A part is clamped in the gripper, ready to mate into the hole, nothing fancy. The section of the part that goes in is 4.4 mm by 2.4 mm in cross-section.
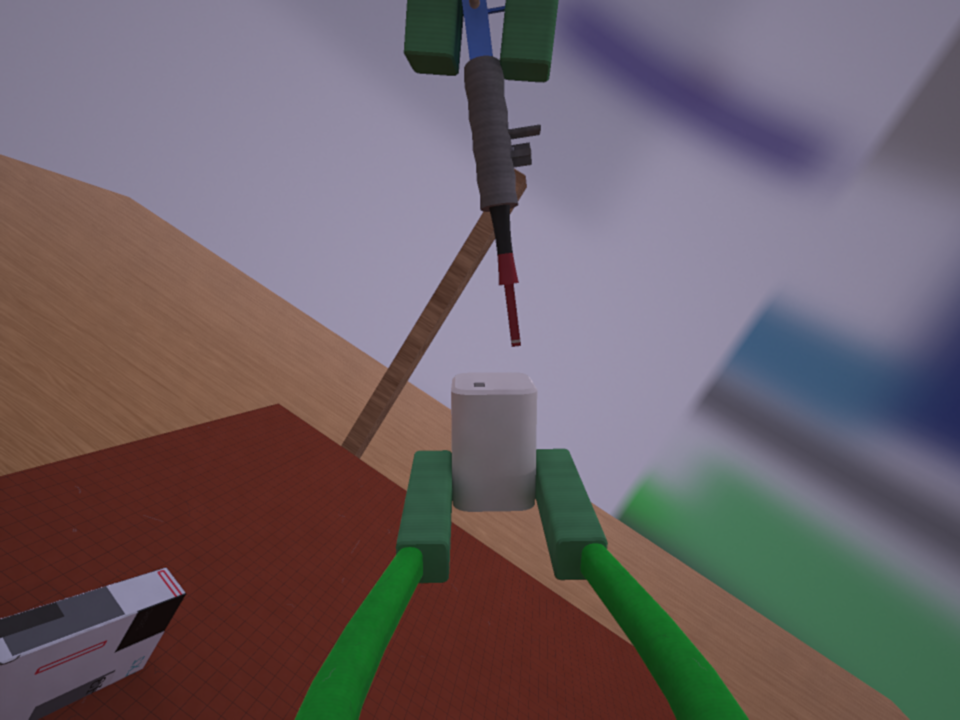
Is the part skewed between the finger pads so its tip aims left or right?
right
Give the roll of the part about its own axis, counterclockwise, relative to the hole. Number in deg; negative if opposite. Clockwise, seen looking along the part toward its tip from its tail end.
-4.9
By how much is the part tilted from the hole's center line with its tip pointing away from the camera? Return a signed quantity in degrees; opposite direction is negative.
-0.4
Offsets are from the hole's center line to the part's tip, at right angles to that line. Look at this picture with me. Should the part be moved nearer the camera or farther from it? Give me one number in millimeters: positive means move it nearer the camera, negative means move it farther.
-7.3 mm
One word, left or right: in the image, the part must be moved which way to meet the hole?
left
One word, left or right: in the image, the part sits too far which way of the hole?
right
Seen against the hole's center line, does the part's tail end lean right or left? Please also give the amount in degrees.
left, 7.5°
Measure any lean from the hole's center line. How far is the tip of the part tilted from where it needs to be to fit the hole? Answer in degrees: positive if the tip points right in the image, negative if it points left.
+7.5°
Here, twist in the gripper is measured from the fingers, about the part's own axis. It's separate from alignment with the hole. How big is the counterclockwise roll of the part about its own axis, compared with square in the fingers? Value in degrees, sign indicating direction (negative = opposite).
+2.2
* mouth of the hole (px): (479,384)
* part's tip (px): (516,345)
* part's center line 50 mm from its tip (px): (490,130)
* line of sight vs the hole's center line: 76.7°
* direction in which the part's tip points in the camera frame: [0.13, 0.98, 0.17]
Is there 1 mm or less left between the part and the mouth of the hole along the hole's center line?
no
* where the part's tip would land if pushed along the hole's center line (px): (515,391)
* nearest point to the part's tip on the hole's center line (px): (479,341)
